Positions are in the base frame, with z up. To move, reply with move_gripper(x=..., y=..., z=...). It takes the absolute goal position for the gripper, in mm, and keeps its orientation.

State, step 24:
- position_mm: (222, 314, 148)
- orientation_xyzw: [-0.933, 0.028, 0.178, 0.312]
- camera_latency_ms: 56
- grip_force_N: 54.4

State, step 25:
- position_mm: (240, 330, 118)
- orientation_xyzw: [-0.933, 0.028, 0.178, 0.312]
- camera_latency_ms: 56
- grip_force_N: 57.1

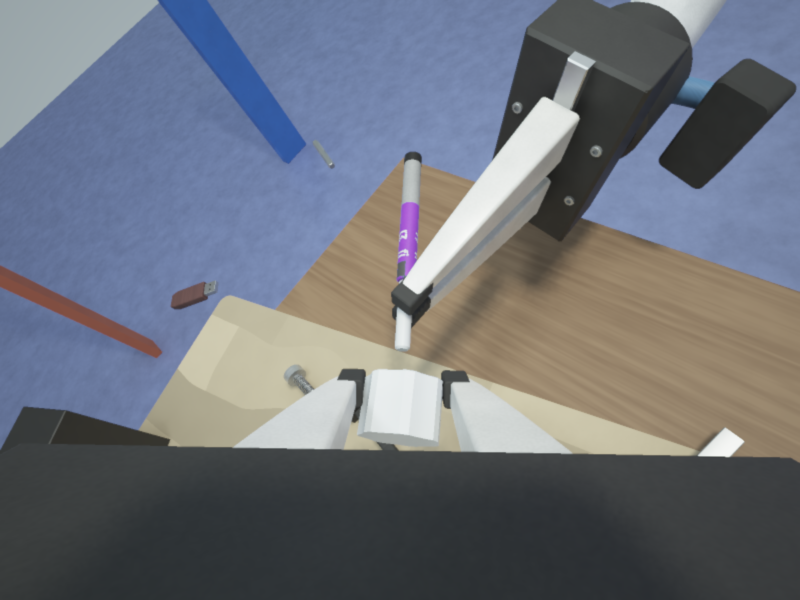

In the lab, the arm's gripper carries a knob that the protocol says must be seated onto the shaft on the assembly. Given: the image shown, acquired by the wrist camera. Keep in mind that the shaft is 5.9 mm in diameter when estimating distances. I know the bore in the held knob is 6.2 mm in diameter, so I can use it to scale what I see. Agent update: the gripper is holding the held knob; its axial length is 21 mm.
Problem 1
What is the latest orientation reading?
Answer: [-0.933, 0.028, 0.178, 0.312]
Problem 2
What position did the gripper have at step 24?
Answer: (222, 314, 148)
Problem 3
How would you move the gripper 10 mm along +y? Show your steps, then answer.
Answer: Now at (240, 330, 118)
Move by (0, 10, 0)
x: 240 + 0 = 240
y: 330 + 10 = 340
z: 118 + 0 = 118
=> move_gripper(x=240, y=340, z=118)
